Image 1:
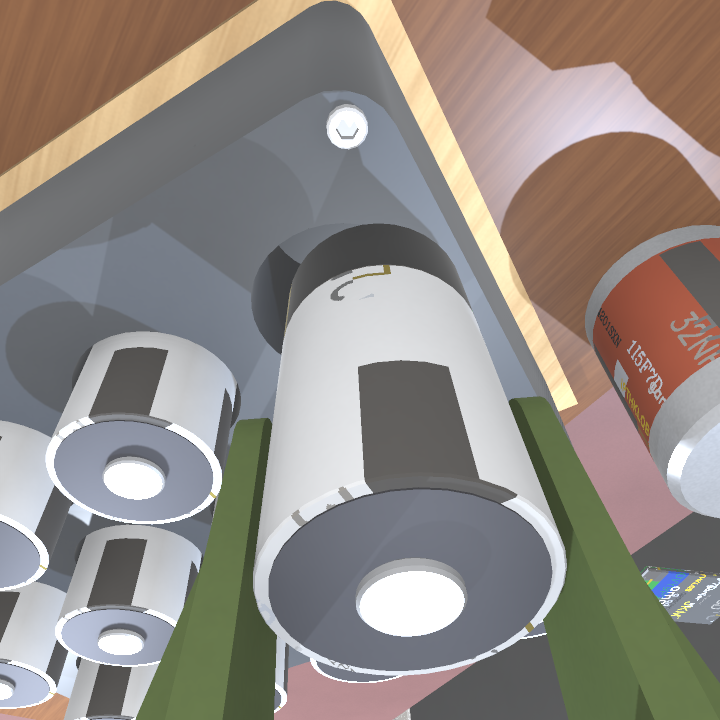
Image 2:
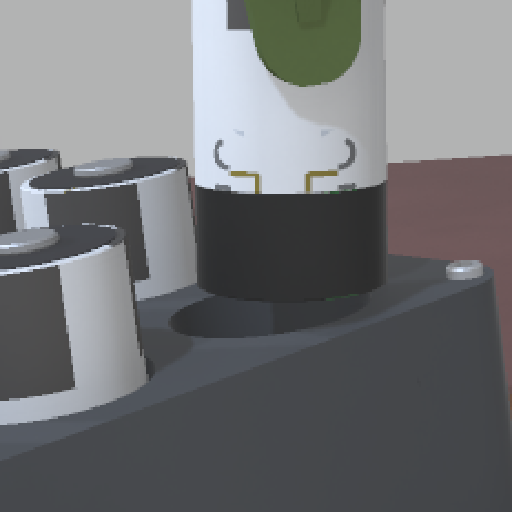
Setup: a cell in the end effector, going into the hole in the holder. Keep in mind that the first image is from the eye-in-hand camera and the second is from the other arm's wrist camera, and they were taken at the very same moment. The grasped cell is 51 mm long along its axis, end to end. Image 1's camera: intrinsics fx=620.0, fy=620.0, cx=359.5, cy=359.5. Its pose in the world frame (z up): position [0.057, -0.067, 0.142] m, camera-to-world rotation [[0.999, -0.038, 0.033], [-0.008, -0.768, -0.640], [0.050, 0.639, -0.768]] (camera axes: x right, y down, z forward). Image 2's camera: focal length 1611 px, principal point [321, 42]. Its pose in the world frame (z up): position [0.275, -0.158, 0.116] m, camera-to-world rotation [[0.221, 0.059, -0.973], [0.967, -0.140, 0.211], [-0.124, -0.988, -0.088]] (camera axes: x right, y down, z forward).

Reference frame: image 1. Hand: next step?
Tilt the cell's tail end 7° away from the camera, pivoting on its tip. Shift the cell 5 mm left and 2 mm away from the camera. Then slide it straight in.
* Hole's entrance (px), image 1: [342, 305]
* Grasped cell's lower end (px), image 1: [375, 305]
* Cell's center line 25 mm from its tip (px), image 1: [388, 406]
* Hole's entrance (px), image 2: [270, 308]
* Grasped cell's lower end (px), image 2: [292, 283]
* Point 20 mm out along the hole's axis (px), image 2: [252, 166]
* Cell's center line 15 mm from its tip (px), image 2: [290, 173]
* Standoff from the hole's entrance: 4 mm
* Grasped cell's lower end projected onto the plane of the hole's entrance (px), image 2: [296, 312]
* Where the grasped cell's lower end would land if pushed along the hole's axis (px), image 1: [374, 290]

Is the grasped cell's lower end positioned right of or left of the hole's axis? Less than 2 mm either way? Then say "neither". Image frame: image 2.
Right

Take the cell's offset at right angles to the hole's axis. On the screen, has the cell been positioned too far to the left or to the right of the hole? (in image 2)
It has been positioned too far to the right.
